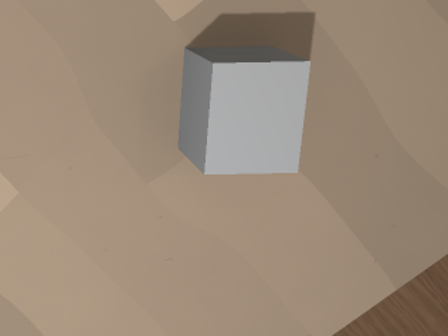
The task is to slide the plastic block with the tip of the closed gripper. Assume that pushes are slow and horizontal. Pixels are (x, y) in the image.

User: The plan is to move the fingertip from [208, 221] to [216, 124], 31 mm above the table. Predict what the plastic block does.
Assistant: It slides, and turns clockwise by about 20° (seen from above).
